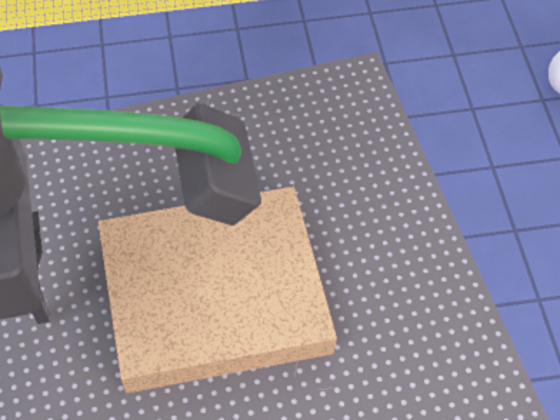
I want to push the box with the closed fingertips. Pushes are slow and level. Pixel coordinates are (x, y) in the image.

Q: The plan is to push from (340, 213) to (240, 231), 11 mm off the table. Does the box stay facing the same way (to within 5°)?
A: No.
